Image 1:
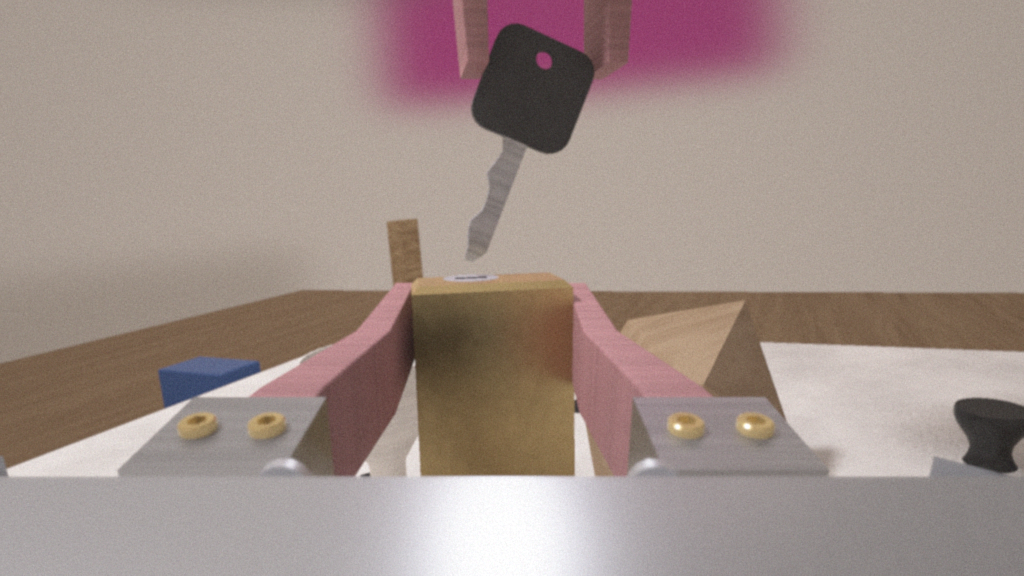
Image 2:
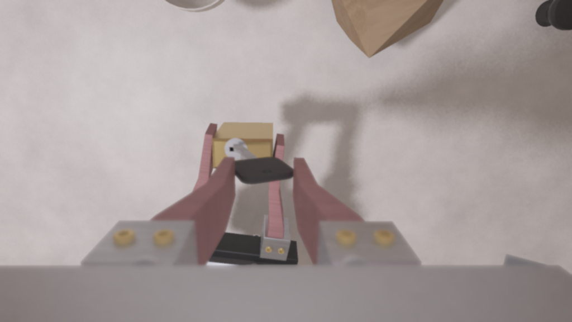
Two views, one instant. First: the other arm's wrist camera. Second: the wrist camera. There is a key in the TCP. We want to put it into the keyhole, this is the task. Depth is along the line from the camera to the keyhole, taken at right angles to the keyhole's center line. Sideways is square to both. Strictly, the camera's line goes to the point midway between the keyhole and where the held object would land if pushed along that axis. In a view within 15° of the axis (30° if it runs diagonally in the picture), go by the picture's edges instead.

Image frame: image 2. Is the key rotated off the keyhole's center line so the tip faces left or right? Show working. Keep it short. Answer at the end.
Tip at (234, 145)
50 mm back along its center line: (270, 177)
If it were straight, that would be at (220, 178)
The difference has a component of 46.3 px right
At about 2.56 px/mm, that's 46.3 / 2.56 = 18.1 mm
Its rear end leans asin(18.1 / 50) = 21° that way, so its tip points left
Final answer: Left

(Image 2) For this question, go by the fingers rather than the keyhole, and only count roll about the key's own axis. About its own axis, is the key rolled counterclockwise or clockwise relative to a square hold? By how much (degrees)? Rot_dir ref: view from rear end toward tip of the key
0 degrees

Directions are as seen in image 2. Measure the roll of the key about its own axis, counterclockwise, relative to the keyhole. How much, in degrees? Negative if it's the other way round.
0

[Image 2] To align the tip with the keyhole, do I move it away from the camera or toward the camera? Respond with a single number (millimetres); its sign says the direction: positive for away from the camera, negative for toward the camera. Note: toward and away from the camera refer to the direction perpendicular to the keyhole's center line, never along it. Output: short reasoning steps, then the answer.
Image 2: tip at (234, 145), keyhole at (235, 149)
Image 1: tip at (468, 260), keyhole at (470, 278)
Let g be the gap along the axis, d the offset away from image 2's camera, and s the offset to the right in image 2
s ≈ -1.3 mm
In image 2 it looks -1.5 mm out along the axis: 0.29 g + 0.96 d + 0.01 s = -1.5
In image 1 it looks 4.0 mm out along the axis: 0.99 g - 0.12 d - 0.04 s = 4.0
Solving: g = 3.7 mm, d = -2.7 mm
Final answer: 2.7
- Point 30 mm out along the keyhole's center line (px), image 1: (466, 137)
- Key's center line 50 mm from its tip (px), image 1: (550, 43)
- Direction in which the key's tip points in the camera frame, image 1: [-0.36, 0.93, 0.10]
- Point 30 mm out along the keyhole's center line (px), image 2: (228, 166)
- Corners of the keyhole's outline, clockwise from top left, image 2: (229, 146), (242, 147), (242, 151), (229, 151)
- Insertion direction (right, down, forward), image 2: [-0.03, -0.31, 0.95]
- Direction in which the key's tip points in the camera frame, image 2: [-0.41, -0.30, 0.86]
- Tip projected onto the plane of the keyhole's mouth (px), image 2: (235, 143)
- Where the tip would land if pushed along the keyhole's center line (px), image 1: (468, 276)

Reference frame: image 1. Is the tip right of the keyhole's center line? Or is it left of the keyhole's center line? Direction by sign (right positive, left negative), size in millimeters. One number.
-0.5

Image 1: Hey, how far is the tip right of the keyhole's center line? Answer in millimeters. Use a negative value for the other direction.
-0.5
